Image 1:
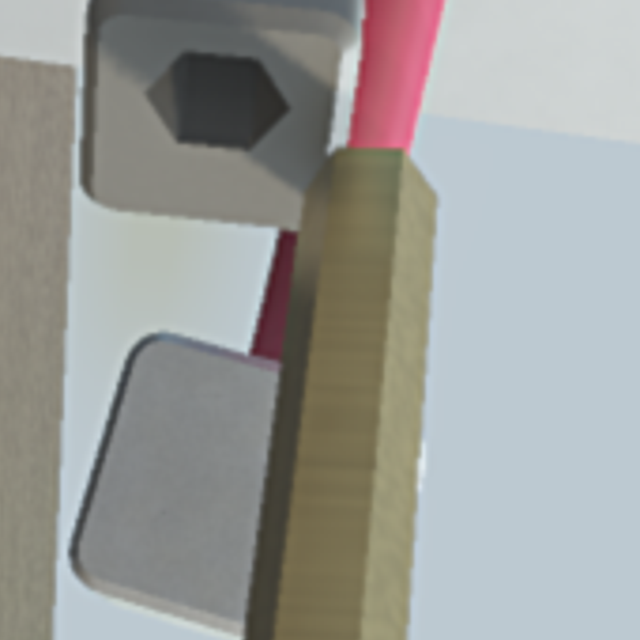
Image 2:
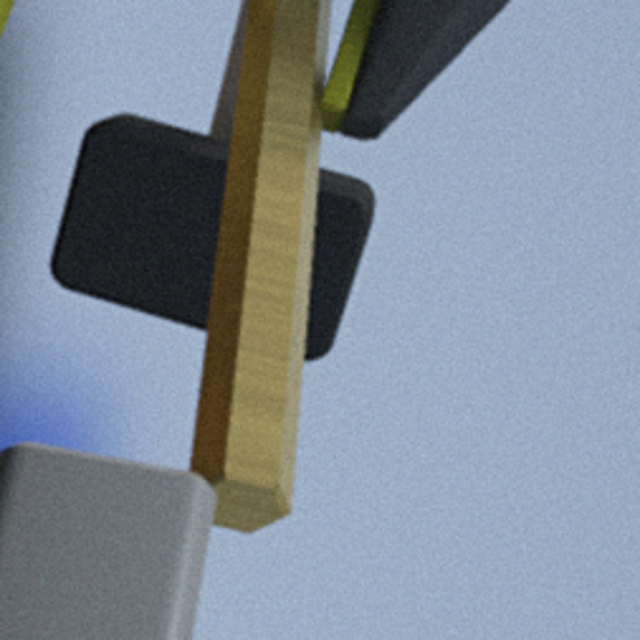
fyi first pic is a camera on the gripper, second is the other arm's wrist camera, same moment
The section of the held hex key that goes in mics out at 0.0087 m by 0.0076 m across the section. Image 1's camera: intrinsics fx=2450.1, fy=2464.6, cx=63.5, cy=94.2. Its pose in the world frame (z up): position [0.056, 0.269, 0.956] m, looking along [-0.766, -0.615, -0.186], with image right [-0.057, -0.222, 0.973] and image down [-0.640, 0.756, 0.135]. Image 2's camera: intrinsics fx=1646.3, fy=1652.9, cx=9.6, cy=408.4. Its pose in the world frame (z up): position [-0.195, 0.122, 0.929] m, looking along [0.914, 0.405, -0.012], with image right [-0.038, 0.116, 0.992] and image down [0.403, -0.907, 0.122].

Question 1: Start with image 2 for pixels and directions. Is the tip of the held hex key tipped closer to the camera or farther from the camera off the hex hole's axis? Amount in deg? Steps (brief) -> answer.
Tip at (238,507)
50 mm back along its center line: (280,97)
If it were straight, that would be at (311,51)
The difference has a component of 47.3 px farther from the camera
At about 7.28 px/mm, that's 47.3 / 7.28 = 6.5 mm
Its back end leans asin(6.5 / 50) = 7° that way, so its tip points closer to the camera
So: closer, 7°
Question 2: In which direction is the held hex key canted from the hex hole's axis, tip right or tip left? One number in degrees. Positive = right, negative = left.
+2
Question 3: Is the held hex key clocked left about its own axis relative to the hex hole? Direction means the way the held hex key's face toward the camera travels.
no
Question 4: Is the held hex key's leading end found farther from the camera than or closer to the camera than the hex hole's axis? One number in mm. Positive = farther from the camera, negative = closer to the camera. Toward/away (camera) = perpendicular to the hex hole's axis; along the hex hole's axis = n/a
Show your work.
Image 2: tip at (238,507), hex hole at (104,522)
Image 1: tip at (371,188), hex hole at (217,101)
Let g be the gap along the axis, d the offset away from image 2's camera, and s the offset to the right in image 2
s ≈ 10.5 mm
In image 2 it looks 3.4 mm out along the axis: 0.89 g - 0.46 d + 0.02 s = 3.4
In image 1 it looks 4.4 mm out along the axis: 0.69 g - 0.72 d - 0.02 s = 4.4
Solving: g = 0.5 mm, d = -5.9 mm
So: -5.9
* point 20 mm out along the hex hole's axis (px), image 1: (188,339)
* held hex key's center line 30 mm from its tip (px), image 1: (336,521)
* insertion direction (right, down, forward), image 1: [0.13, -0.69, 0.72]
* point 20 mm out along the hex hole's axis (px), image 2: (144,327)
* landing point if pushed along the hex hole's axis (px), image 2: (237,513)
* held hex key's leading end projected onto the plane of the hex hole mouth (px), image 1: (371,181)
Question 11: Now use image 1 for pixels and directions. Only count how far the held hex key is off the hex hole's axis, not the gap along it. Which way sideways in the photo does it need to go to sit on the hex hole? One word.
left
